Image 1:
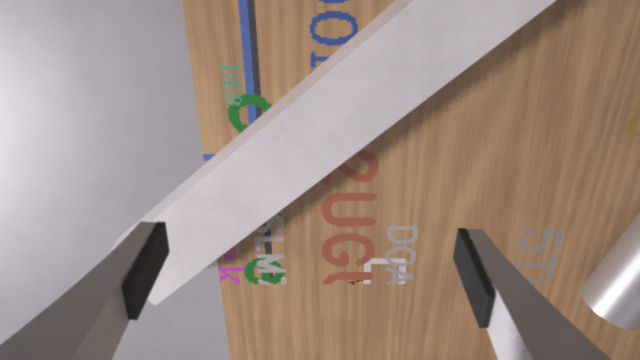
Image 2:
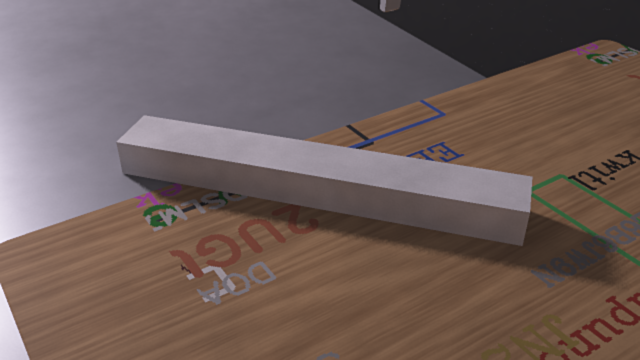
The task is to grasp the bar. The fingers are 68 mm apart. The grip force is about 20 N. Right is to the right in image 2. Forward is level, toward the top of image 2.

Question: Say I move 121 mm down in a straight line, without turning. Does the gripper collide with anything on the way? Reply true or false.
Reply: true
